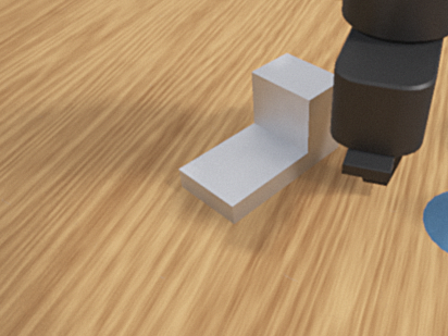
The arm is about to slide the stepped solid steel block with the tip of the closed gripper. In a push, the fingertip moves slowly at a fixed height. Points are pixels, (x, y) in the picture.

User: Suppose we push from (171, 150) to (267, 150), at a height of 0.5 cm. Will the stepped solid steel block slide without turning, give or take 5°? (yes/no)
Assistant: no
